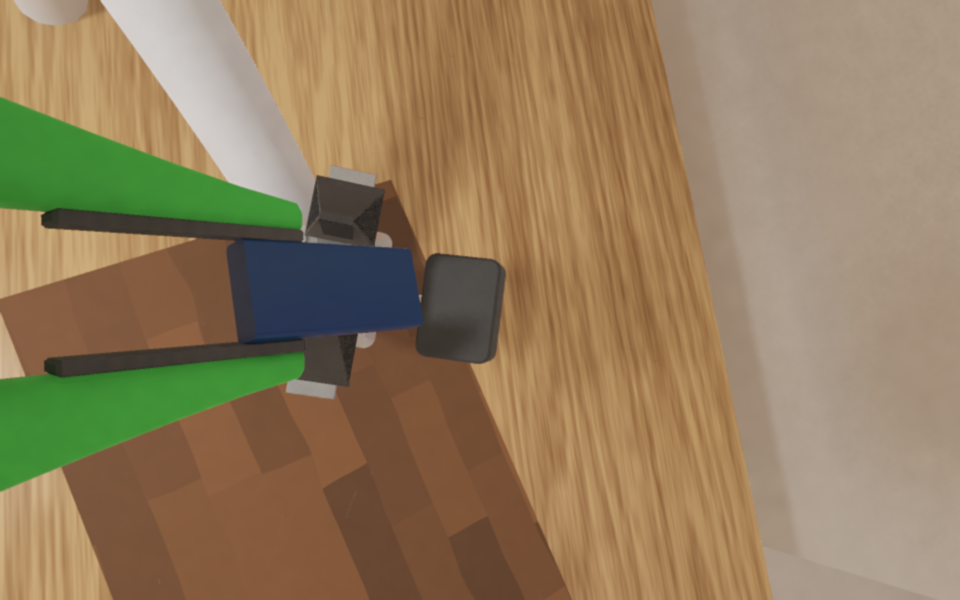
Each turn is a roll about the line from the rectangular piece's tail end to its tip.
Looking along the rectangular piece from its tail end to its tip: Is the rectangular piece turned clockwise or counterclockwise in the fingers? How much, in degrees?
Counterclockwise, 13 deg
